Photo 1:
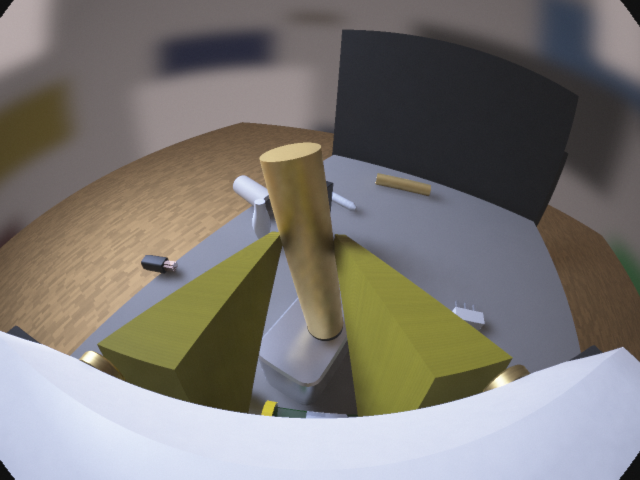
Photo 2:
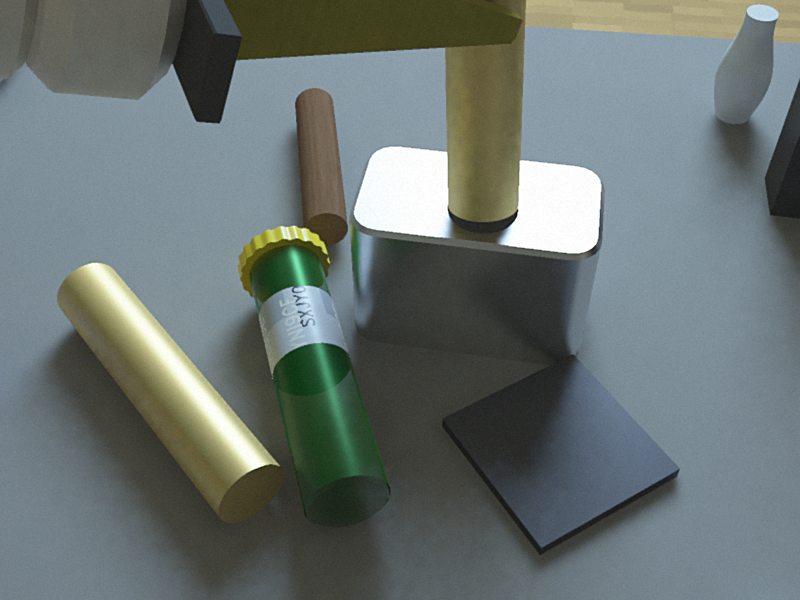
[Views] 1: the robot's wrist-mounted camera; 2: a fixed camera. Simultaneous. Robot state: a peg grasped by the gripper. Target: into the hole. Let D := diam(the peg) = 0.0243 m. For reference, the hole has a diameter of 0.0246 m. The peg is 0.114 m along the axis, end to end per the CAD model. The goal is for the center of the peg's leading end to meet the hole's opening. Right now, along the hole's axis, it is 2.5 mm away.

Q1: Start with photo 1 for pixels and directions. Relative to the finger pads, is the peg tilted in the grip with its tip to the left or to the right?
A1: Right
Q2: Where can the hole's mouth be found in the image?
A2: (325, 325)
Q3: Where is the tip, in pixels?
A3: (325, 323)
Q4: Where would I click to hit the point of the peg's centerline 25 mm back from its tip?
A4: (320, 300)
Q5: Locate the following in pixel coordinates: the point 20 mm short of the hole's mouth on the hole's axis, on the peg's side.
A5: (327, 308)
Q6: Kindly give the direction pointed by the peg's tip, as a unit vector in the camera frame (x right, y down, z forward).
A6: [0.14, 0.80, 0.59]
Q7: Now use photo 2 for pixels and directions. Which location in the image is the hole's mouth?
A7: (482, 209)
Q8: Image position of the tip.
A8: (483, 203)
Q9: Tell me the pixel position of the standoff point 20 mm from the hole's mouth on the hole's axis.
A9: (486, 163)
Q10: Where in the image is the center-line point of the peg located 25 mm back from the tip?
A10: (483, 136)
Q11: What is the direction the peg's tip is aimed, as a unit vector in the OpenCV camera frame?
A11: [0.04, 0.81, 0.58]
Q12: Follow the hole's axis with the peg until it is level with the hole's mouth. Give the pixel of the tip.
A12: (482, 209)
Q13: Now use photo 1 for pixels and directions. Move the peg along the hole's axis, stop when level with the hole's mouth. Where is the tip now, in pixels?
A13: (325, 325)
